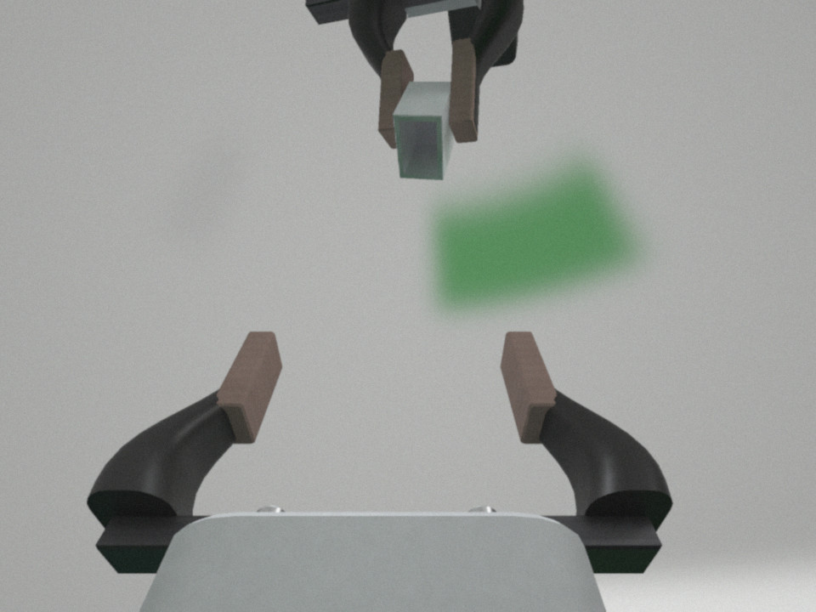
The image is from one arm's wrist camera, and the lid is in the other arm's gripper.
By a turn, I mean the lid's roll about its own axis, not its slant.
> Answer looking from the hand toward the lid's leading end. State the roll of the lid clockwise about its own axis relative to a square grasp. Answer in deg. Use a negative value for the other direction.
-7
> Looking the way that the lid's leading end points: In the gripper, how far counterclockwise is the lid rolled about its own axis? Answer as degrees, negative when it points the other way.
7
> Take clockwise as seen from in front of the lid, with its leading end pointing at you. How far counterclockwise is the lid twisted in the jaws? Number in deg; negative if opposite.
-7
